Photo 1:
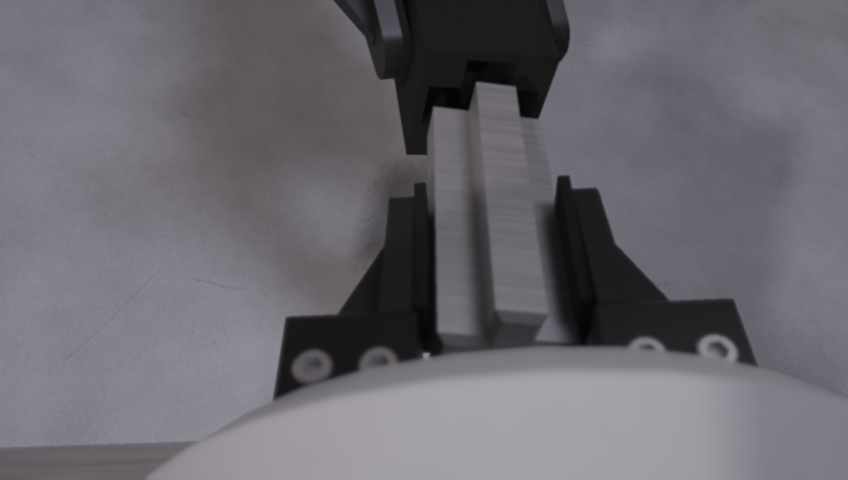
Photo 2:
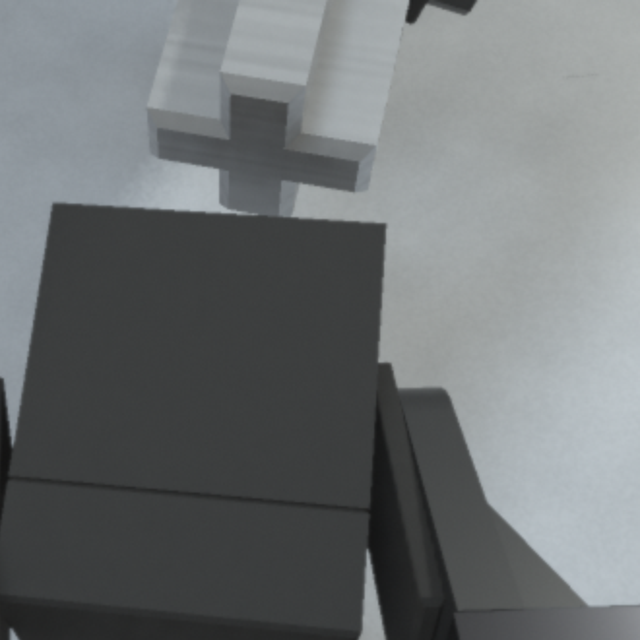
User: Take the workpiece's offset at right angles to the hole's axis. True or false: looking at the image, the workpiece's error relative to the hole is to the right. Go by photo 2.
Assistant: True

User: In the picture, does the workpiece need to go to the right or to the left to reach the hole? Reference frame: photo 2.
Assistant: It needs to go to the left.

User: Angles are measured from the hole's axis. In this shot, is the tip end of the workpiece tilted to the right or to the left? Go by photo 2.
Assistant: It's tilted to the left.

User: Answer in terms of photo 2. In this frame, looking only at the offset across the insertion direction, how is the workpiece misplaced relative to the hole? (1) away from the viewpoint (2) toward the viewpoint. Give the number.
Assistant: 2

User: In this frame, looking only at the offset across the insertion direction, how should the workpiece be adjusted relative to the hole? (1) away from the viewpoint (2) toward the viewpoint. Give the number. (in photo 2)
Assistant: 1

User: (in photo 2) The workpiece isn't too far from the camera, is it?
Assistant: No, it isn't.
